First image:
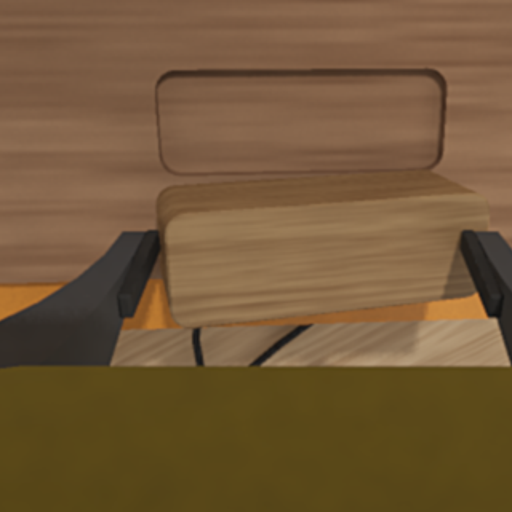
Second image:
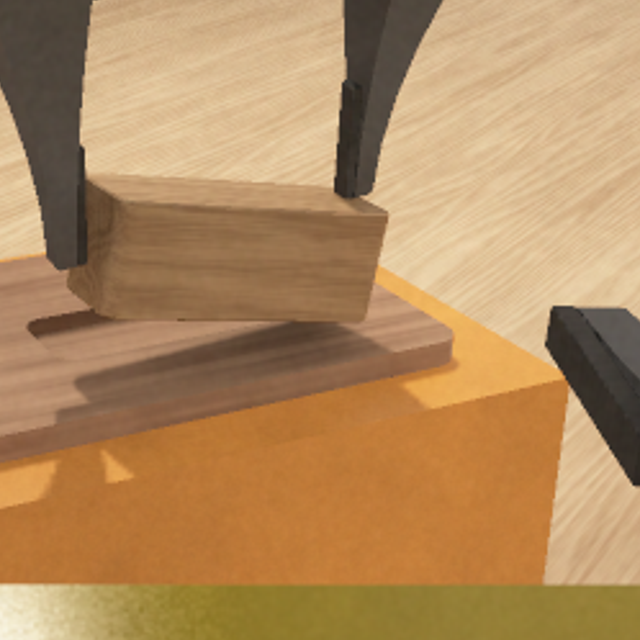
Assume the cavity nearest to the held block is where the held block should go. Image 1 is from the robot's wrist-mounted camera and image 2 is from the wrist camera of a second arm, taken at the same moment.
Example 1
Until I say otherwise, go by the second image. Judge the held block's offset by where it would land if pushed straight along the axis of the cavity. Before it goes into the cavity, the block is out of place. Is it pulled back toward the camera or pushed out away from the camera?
Pulled back

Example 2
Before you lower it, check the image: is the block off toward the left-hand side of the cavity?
No

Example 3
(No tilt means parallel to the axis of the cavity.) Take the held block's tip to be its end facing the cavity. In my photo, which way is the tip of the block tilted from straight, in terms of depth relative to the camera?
Toward the camera

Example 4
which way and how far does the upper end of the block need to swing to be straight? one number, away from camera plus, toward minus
-6°

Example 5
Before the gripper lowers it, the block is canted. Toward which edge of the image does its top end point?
Right
